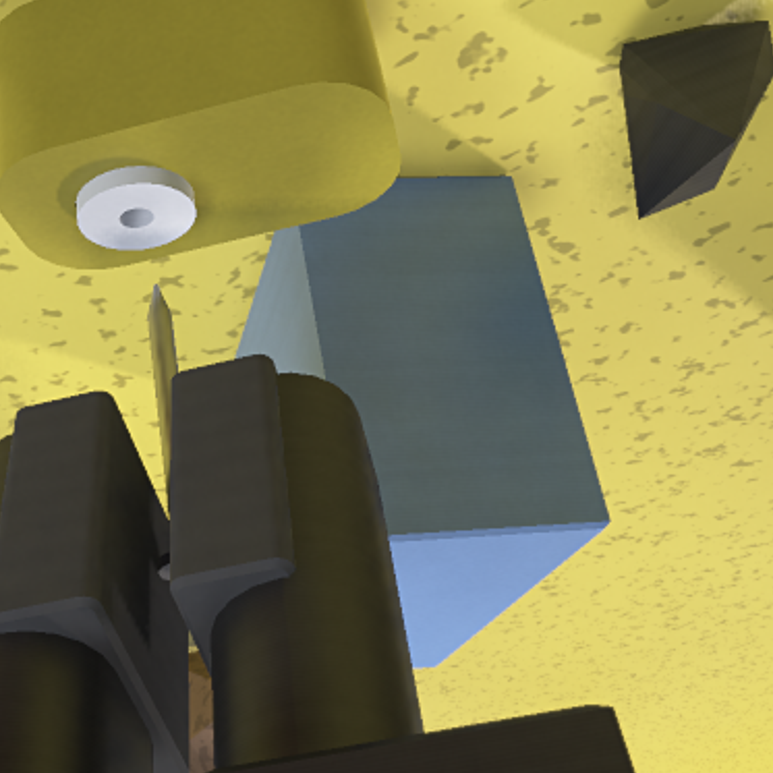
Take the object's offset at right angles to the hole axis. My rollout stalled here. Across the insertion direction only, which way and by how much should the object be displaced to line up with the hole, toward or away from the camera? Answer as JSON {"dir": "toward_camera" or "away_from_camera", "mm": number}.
{"dir": "away_from_camera", "mm": 0.9}
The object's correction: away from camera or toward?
Away from the camera.
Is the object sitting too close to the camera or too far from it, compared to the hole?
Too close
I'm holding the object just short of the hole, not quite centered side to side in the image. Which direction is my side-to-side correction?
Leftward.
